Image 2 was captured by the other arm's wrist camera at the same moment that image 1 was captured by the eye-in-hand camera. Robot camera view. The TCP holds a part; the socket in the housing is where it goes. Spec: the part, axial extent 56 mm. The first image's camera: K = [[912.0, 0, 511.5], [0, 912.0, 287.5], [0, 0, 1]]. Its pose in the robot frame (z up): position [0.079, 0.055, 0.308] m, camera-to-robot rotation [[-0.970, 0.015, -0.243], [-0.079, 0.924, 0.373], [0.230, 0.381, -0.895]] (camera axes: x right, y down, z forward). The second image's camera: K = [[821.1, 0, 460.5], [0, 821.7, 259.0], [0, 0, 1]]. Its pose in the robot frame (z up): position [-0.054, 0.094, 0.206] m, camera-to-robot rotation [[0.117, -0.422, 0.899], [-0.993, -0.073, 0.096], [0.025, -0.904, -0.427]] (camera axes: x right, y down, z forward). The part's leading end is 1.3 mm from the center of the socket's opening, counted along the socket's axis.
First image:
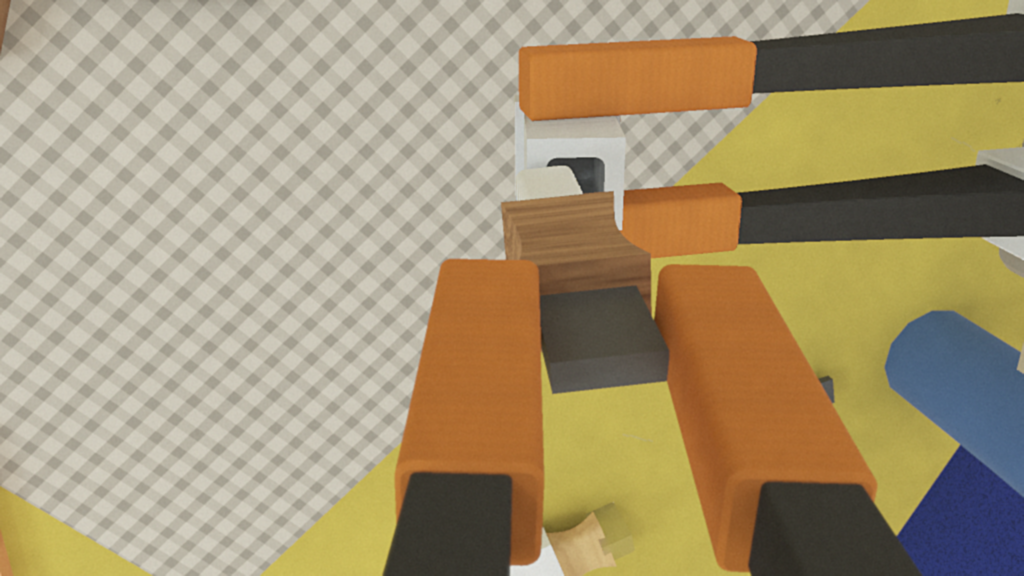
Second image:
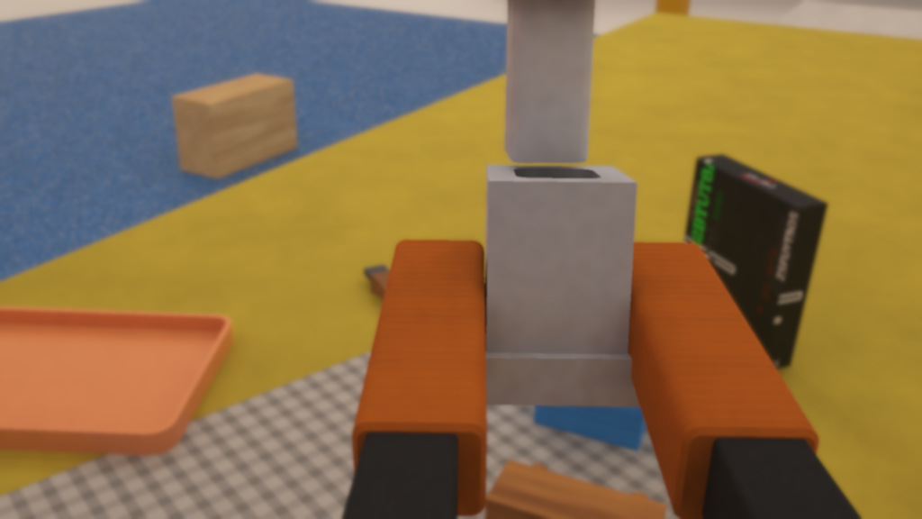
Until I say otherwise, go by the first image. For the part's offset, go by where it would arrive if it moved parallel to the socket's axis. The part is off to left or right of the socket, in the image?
Left
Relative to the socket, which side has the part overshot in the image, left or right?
Left
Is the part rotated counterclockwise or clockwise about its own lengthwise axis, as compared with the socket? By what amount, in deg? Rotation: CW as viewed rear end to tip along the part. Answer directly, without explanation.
Counterclockwise, 4 degrees
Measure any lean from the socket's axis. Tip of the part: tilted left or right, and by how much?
Left by 4°
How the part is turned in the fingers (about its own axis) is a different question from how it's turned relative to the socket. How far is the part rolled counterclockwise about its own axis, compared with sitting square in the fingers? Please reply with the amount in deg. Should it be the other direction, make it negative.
+6
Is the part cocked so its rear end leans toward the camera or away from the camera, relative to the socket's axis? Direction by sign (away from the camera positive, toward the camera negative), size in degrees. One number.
+1
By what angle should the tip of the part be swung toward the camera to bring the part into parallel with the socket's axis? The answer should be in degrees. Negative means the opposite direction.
-1
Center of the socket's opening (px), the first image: (575, 185)
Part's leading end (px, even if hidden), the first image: (544, 194)
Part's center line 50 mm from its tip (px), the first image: (599, 343)
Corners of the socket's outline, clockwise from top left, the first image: (546, 157), (605, 156), (603, 212), (546, 213)
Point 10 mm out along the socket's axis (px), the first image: (580, 206)
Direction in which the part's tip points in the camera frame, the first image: [-0.09, -0.41, 0.91]
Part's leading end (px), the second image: (544, 156)
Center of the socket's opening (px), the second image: (555, 173)
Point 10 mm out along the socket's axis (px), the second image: (558, 81)
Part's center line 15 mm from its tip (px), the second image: (549, 23)
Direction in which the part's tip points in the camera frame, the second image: [0.00, 0.96, 0.29]
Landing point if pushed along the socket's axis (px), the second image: (544, 168)
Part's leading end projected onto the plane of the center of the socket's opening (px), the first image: (544, 191)
